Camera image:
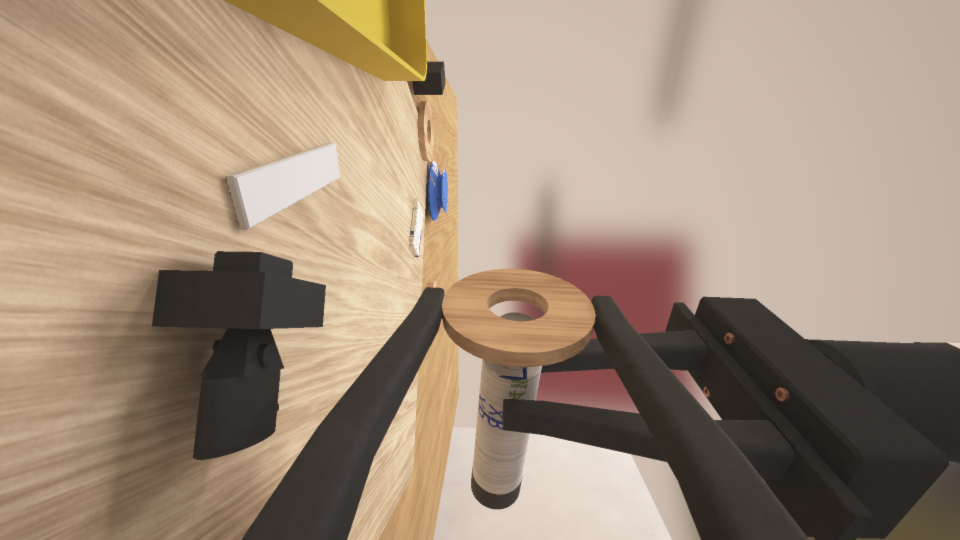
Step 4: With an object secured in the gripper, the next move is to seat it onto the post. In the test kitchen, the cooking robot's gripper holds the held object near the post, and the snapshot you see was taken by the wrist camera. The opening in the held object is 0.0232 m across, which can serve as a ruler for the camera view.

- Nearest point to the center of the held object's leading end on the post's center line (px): (517, 319)
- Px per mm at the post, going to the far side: 1.5
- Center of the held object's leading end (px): (516, 316)
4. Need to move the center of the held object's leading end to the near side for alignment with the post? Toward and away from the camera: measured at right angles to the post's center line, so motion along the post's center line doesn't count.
Yes
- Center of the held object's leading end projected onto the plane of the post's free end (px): (516, 319)
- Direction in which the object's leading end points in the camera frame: [-0.02, 0.89, 0.46]
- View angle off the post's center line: 56°
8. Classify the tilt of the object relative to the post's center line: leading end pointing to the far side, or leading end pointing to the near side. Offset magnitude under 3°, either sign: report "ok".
ok
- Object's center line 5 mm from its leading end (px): (517, 305)
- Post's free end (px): (517, 322)
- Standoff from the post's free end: 1 mm
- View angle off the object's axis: 56°
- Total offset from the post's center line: 1 mm
